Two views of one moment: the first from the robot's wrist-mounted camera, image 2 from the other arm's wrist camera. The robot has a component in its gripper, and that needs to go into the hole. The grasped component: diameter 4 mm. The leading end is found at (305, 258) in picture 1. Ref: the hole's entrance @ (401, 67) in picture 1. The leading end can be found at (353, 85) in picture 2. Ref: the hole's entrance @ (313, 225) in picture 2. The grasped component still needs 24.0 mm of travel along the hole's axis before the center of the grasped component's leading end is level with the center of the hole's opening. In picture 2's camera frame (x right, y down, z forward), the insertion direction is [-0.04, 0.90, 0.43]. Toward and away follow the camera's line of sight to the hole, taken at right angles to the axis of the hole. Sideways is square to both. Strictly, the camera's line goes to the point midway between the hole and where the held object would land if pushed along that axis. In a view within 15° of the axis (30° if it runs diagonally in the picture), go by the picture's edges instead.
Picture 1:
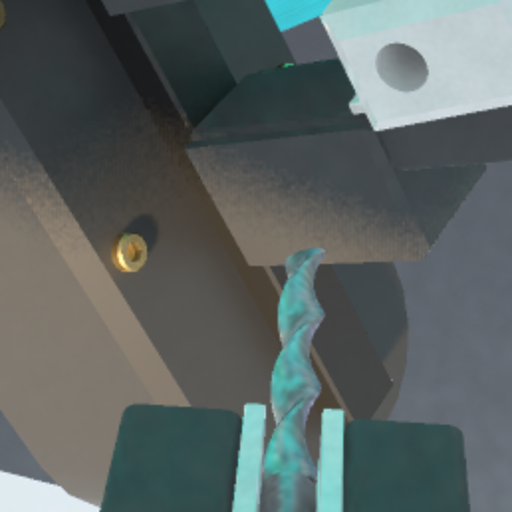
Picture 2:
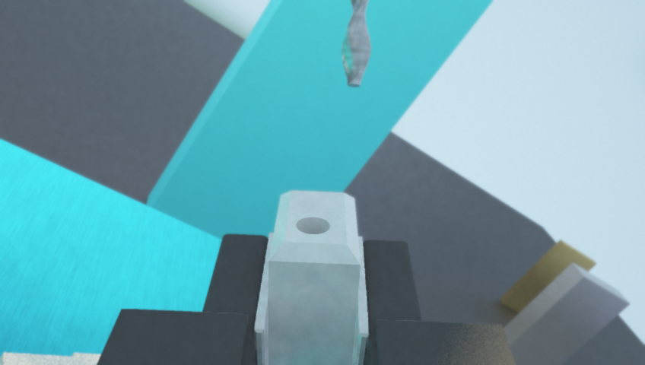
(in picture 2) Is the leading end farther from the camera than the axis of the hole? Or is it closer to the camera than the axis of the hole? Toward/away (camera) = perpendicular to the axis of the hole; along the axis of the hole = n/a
closer
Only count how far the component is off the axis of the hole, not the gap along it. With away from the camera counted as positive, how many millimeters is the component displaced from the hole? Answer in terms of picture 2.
-3 mm
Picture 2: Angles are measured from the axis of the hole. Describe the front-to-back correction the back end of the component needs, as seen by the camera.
Leaning toward the camera
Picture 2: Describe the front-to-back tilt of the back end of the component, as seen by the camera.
Leaning away from the camera
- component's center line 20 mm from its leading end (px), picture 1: (295, 399)
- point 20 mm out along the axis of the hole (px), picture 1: (325, 184)
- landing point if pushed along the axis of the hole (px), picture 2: (343, 235)
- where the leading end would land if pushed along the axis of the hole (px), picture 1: (396, 113)
